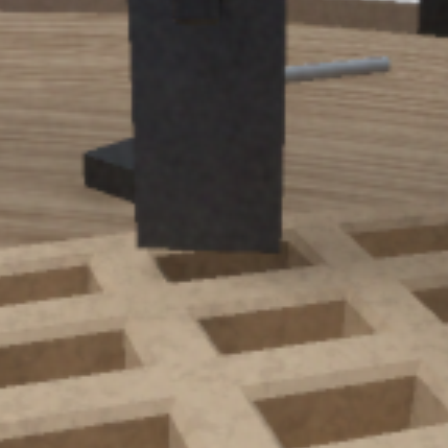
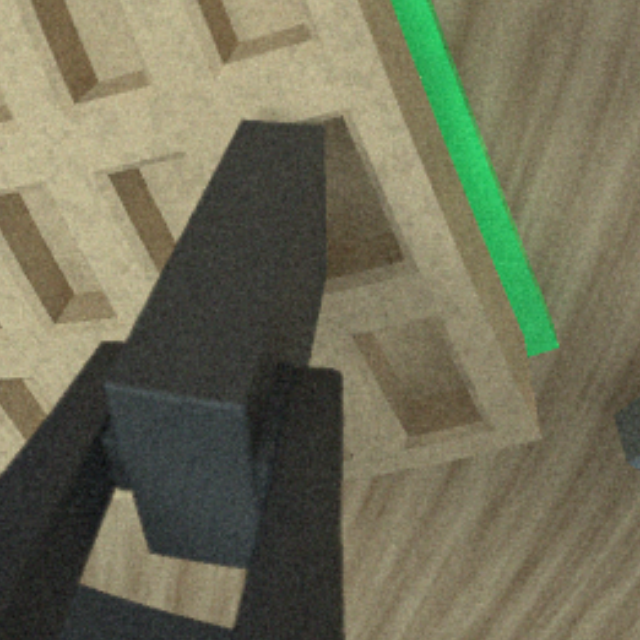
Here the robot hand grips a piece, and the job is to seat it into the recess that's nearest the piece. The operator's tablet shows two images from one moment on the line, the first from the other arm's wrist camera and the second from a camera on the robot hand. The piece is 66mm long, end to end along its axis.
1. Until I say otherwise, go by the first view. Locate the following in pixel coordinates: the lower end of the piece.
[209, 238]
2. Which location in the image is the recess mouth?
[234, 254]
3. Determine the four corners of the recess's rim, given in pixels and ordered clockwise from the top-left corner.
[153, 248], [288, 232], [317, 261], [175, 278]
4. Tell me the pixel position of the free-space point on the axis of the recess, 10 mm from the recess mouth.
[235, 212]
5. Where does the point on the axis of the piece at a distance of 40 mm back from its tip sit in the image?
[208, 53]
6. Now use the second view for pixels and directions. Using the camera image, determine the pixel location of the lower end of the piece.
[285, 198]
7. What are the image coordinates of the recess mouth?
[331, 208]
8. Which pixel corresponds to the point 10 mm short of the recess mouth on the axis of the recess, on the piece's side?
[324, 237]
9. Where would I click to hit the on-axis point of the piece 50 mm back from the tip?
[221, 394]
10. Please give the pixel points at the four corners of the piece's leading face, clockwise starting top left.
[242, 118], [325, 124], [327, 270], [250, 264]
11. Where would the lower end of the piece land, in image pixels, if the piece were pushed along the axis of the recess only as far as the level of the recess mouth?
[291, 180]
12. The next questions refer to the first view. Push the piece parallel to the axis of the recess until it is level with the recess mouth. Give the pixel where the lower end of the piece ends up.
[209, 266]
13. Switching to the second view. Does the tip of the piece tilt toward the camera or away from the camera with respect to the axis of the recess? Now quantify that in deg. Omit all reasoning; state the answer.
0°
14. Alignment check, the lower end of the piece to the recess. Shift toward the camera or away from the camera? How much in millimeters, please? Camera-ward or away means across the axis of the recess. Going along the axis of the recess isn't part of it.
Away, 3.6 mm
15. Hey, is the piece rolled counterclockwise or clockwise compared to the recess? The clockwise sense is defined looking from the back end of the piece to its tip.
Clockwise
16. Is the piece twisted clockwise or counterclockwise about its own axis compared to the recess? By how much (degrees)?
Clockwise, 21°
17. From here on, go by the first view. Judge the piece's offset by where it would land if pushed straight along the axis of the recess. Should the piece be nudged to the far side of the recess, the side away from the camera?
Yes
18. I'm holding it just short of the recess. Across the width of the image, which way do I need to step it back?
To the right.
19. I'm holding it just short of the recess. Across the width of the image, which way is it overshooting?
To the left.
